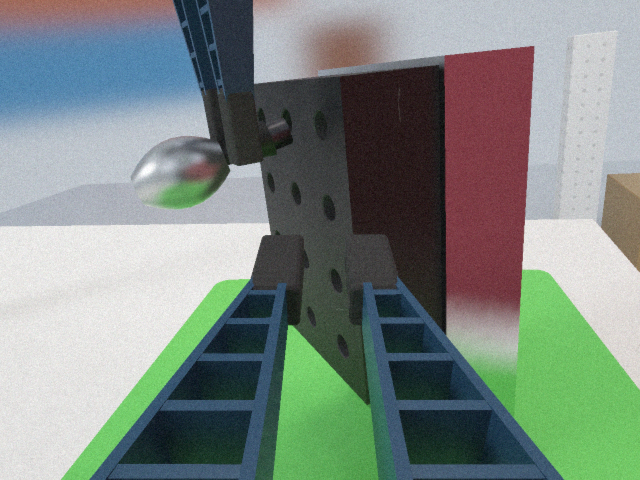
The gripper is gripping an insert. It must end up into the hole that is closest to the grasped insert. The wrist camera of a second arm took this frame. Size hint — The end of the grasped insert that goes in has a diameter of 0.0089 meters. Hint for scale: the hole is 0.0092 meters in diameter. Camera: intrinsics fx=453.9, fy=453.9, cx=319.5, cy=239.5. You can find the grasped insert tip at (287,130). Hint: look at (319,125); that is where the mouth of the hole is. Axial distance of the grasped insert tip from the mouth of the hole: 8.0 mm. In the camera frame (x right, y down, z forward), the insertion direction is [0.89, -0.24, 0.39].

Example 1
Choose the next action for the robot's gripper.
Tilt the insert's tail end 12.1° up in the image and 12.1° toward the camera, pivoting on its tip. Move the insert 8.2 mm toward the camera. Then guide it straight in.
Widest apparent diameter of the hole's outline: 29 px
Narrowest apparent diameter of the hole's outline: 12 px
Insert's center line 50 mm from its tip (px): (143,188)
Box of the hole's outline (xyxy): [313, 111, 326, 140]
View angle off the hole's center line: 63.9°
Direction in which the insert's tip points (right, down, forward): [0.90, -0.40, 0.14]
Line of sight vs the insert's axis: 80.2°
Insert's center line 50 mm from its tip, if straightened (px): (129,156)
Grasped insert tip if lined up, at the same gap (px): (297,129)
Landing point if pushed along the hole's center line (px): (309,127)
